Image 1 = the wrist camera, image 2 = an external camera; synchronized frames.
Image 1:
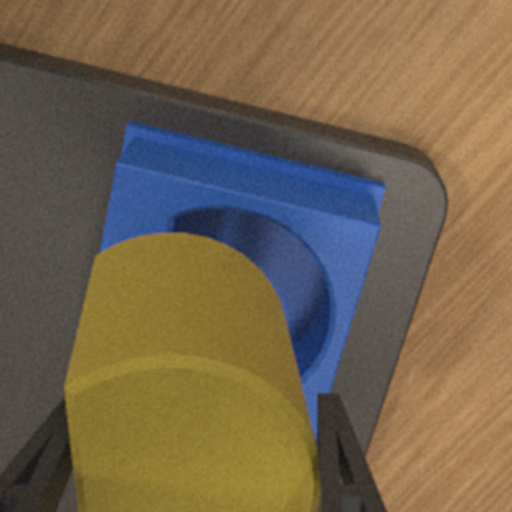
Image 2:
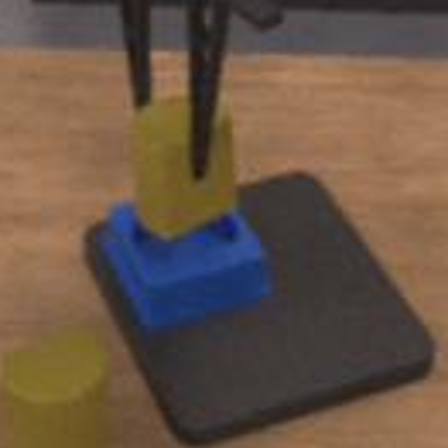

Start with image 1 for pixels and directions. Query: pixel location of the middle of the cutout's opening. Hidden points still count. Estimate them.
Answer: (221, 313)

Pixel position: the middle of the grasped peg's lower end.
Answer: (171, 337)

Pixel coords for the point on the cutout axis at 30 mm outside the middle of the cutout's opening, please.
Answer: (205, 396)

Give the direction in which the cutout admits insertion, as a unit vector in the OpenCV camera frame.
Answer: [0.01, -0.36, 0.93]

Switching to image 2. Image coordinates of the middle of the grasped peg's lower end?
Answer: (187, 212)

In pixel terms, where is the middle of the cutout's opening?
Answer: (185, 230)

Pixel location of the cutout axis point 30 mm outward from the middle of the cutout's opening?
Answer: (185, 174)

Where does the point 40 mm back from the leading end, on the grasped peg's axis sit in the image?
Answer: (181, 128)

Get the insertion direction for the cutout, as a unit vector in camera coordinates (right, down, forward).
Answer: [0.00, 0.84, 0.55]

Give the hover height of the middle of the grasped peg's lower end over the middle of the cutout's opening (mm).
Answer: 17.5 mm

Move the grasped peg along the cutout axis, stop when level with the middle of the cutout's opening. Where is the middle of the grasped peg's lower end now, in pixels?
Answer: (187, 244)

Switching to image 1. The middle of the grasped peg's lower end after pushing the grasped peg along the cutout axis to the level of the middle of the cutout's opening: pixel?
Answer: (183, 294)

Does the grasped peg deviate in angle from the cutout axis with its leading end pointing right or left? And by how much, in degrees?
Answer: left, 7°

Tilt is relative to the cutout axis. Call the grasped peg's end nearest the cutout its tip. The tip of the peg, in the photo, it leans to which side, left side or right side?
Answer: left

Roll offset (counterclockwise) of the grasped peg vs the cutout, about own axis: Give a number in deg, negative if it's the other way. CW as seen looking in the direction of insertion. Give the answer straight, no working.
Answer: 14

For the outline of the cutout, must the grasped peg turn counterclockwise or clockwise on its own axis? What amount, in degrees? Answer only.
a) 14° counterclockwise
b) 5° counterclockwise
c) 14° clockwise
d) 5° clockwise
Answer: c

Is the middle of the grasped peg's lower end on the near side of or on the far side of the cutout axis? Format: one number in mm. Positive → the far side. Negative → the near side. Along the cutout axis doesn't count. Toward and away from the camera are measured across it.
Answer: -2.2
